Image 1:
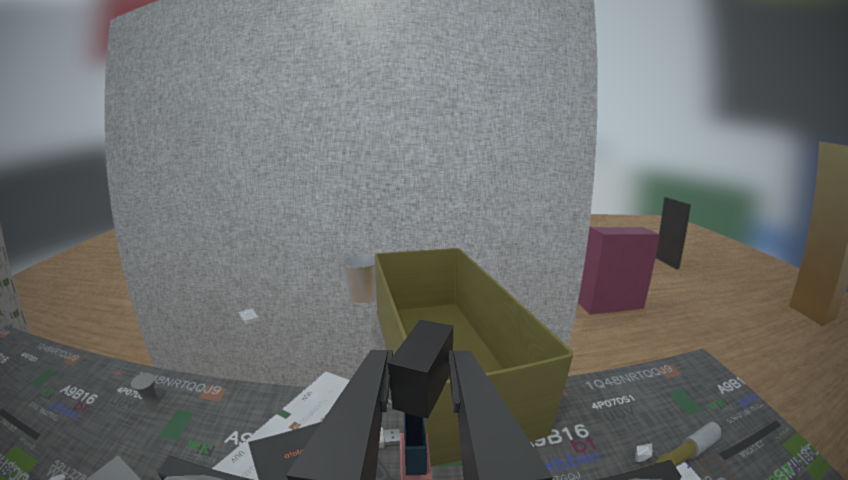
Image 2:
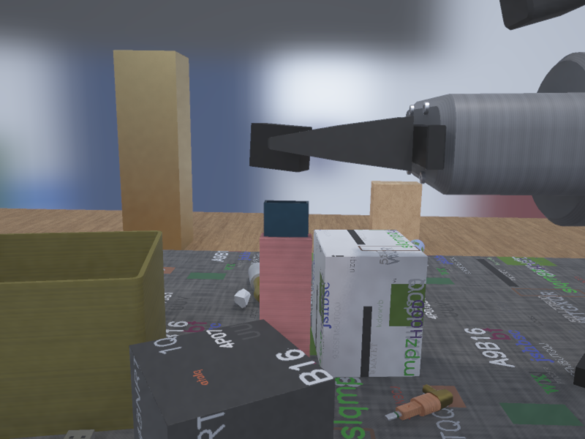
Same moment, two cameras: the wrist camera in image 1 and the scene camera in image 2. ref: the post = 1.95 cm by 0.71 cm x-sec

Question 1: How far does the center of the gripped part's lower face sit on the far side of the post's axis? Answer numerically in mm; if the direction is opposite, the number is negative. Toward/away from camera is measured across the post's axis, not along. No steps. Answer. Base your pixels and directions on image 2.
3.5
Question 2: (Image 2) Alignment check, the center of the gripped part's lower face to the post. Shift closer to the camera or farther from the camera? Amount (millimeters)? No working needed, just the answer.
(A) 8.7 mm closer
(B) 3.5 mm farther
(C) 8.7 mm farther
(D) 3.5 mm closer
D
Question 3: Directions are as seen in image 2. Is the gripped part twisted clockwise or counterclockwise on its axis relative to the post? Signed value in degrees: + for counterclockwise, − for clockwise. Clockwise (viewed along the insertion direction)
-24
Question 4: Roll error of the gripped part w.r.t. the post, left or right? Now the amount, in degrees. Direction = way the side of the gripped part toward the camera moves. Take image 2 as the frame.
left, 24 degrees
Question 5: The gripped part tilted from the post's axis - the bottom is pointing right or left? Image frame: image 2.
left
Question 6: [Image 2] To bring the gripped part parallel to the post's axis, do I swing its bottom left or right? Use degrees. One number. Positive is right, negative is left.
3
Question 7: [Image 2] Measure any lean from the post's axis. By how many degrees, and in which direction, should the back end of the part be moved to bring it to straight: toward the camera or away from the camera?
2°, away from the camera
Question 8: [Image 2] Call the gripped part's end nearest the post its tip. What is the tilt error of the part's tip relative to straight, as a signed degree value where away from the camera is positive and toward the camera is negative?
+2°
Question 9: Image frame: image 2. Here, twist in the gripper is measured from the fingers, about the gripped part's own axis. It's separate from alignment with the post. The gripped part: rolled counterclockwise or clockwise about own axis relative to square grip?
clockwise
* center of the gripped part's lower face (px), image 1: (424, 389)
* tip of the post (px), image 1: (414, 427)
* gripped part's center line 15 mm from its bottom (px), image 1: (423, 353)
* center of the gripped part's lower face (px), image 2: (279, 168)
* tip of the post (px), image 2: (286, 201)
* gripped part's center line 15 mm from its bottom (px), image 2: (281, 133)
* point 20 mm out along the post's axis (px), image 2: (287, 155)
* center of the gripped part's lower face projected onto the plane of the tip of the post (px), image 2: (278, 200)
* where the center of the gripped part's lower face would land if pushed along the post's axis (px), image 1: (423, 419)
